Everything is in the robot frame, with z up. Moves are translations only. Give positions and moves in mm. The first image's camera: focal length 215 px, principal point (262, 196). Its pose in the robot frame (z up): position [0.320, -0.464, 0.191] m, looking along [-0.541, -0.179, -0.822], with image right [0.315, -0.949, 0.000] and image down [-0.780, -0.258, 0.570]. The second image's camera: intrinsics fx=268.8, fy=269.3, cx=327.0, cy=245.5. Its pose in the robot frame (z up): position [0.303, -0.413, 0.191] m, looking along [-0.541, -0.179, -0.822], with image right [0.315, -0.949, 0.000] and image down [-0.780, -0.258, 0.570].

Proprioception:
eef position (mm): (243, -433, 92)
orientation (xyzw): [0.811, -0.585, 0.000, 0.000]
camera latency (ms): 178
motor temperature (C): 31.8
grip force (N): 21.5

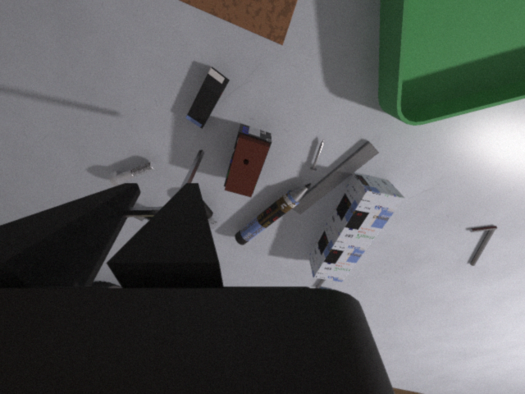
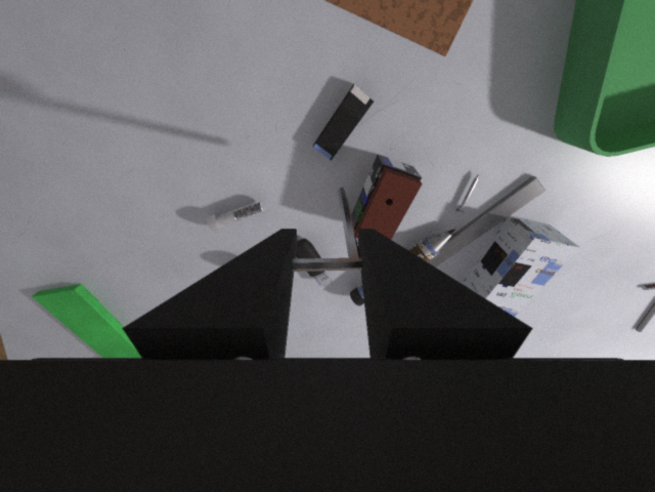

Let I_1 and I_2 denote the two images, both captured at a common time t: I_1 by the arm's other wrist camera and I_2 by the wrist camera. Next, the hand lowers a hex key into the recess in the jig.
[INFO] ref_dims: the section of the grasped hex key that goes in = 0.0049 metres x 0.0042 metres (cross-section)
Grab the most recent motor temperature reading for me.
31.8 C
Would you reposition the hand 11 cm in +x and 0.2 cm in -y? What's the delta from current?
(110, -2, 0)
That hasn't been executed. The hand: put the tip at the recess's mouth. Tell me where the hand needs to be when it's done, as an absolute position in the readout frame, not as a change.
(241, -467, 82)
